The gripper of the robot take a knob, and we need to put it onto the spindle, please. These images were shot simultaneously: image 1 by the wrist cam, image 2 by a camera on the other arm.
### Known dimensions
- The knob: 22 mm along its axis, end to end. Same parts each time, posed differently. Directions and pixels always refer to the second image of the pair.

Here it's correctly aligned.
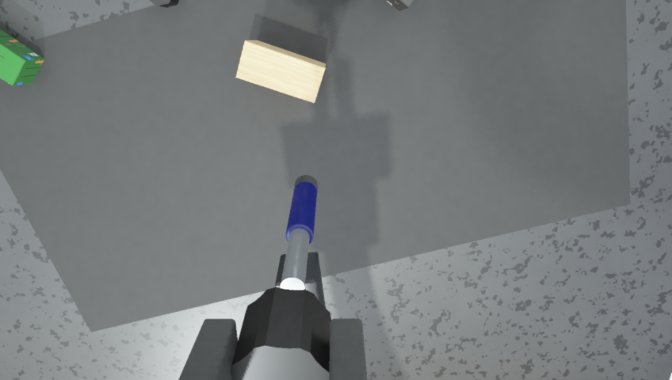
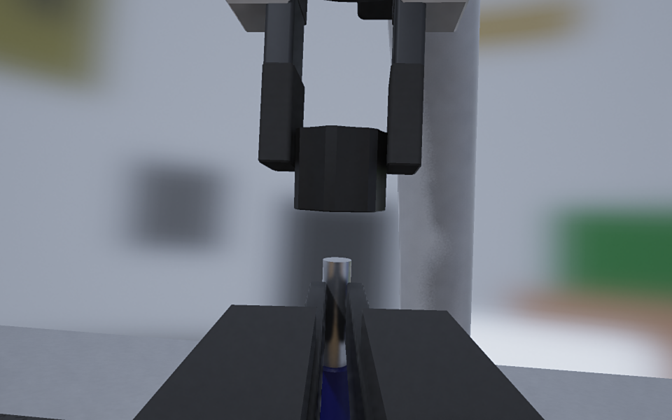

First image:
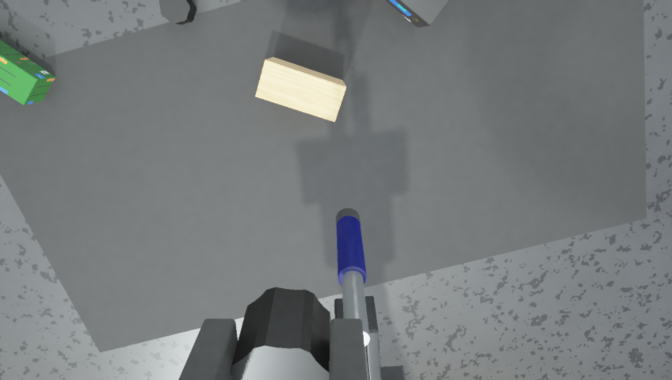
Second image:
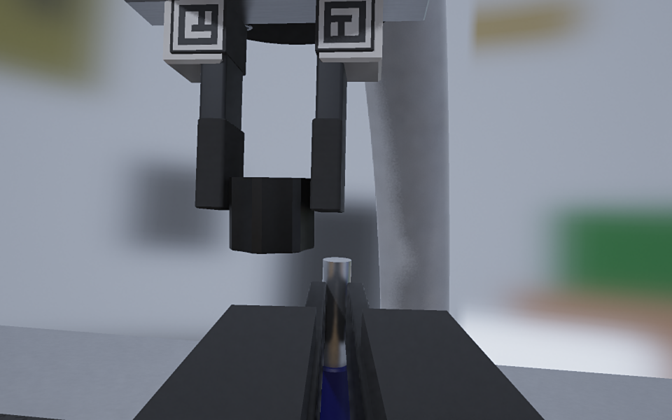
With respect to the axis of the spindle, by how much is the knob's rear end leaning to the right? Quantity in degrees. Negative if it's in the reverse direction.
-1

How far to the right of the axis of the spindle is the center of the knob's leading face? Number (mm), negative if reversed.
-19.3
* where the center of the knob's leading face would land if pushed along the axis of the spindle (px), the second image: (272, 251)
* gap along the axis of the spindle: 1.2 mm

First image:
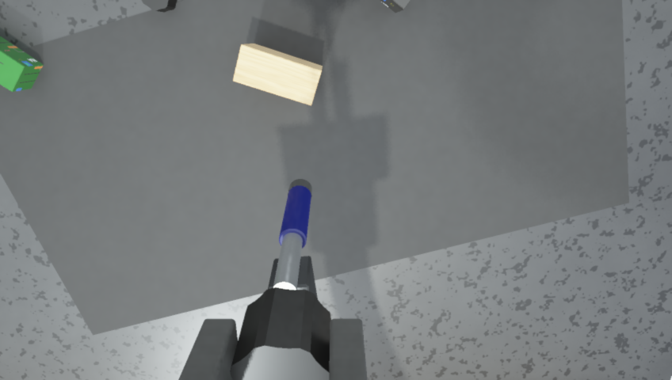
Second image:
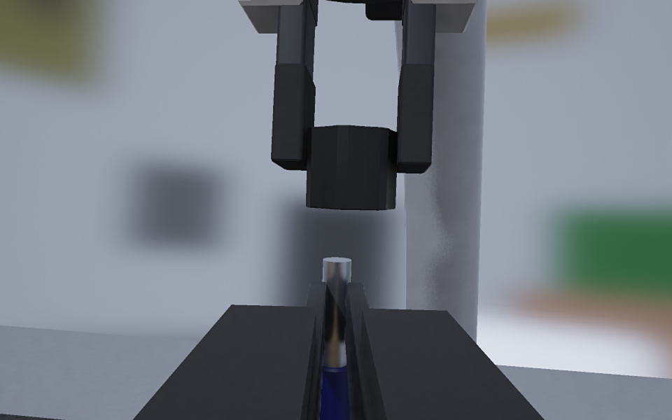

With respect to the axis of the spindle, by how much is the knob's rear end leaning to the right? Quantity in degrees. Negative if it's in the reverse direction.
0

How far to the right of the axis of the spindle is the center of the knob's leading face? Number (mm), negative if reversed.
3.0
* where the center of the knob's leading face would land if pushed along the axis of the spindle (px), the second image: (347, 258)
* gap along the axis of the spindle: 14.7 mm
